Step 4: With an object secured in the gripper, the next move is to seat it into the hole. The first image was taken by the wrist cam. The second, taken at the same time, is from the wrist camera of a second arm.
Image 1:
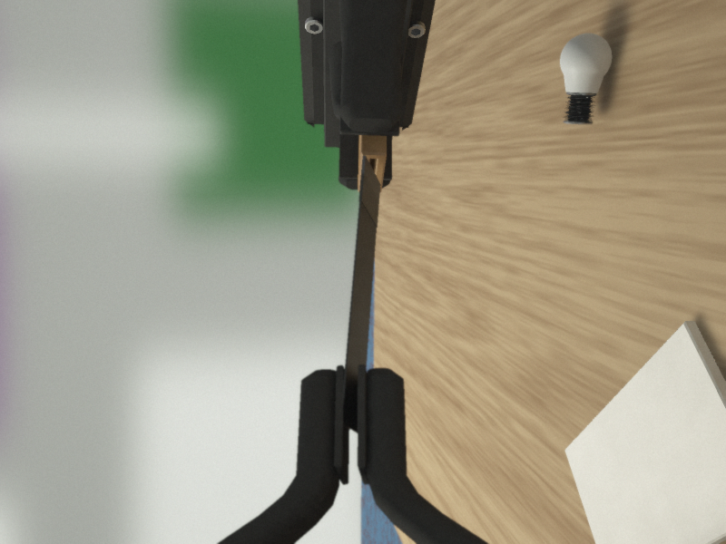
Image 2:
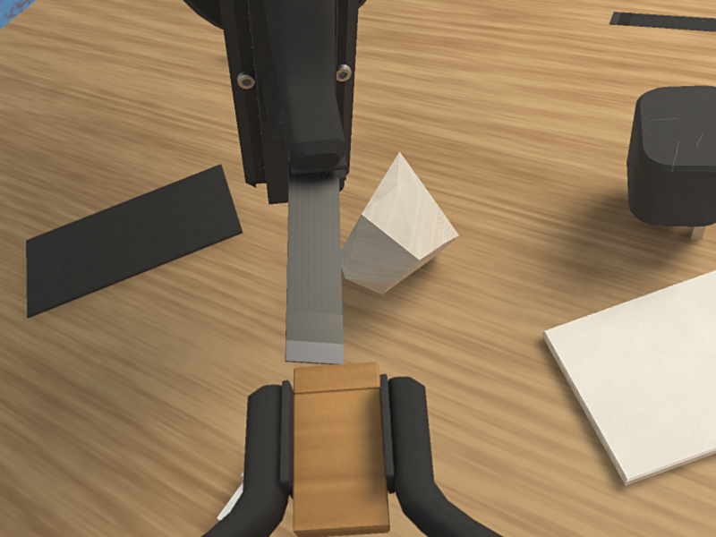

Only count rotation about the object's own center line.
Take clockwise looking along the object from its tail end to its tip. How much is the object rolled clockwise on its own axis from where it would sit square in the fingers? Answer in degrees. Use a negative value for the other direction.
-12

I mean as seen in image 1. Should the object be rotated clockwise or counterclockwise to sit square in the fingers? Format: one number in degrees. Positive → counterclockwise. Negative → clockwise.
-12

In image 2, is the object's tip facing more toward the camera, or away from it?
toward
